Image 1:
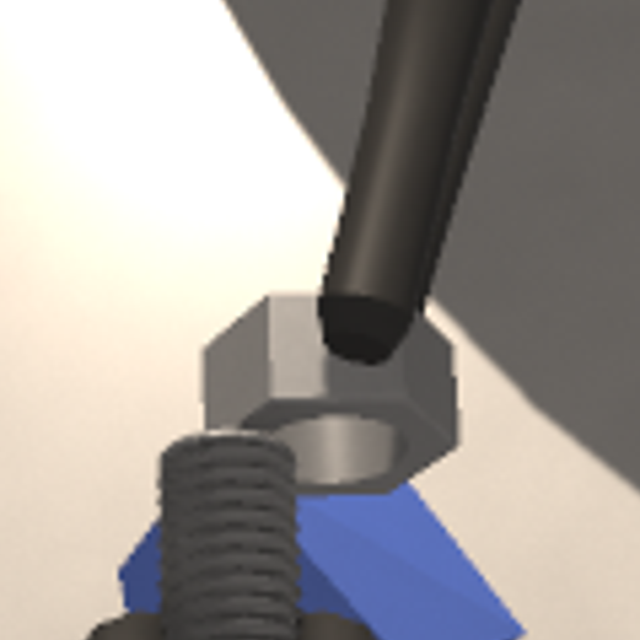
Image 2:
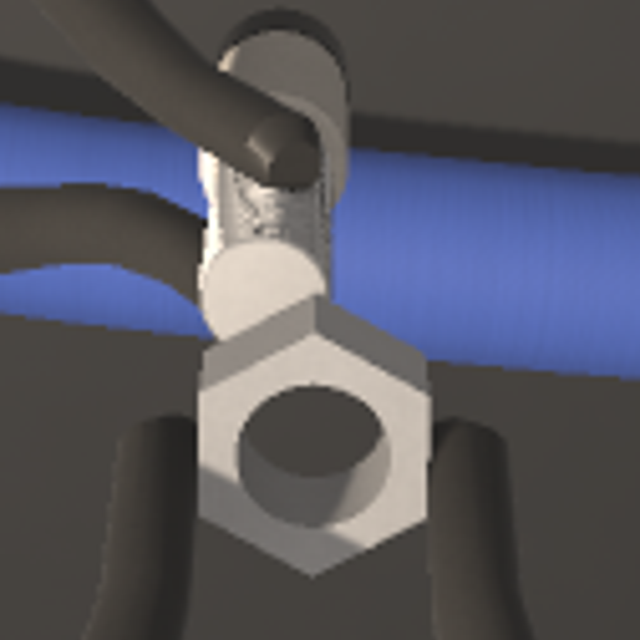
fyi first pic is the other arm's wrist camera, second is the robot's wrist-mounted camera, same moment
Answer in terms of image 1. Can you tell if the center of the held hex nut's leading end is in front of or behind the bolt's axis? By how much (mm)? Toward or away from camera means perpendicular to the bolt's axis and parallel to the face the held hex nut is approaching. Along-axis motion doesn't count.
behind, 4.1 mm
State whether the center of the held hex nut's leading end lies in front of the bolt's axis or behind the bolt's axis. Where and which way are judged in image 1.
behind
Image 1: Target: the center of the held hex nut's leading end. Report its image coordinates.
[333, 450]
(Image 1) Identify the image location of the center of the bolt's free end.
[226, 457]
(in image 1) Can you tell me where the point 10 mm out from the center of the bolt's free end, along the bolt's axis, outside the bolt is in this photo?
[223, 332]
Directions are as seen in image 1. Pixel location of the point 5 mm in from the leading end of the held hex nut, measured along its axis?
[329, 389]
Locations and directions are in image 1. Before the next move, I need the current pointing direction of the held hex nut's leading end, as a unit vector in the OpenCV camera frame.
[0.03, 0.89, -0.46]
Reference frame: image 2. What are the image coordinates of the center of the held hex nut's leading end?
[314, 409]
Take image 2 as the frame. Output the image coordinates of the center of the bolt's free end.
[264, 299]
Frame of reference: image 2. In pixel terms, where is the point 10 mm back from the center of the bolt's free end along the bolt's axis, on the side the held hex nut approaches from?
[261, 349]
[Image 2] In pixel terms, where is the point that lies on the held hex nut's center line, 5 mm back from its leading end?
[313, 436]
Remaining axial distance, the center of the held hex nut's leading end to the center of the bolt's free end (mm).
2.2 mm
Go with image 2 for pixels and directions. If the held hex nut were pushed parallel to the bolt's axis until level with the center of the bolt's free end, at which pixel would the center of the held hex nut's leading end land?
[314, 397]
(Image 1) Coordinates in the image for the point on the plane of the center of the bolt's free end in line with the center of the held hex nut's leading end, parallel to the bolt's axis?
[334, 478]
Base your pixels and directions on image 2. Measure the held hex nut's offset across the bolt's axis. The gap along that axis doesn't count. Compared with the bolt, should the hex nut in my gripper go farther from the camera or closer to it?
It should go closer to the camera.
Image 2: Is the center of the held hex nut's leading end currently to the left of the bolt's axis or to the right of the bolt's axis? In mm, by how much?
right, 3.9 mm
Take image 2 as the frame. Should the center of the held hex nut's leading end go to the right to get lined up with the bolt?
no
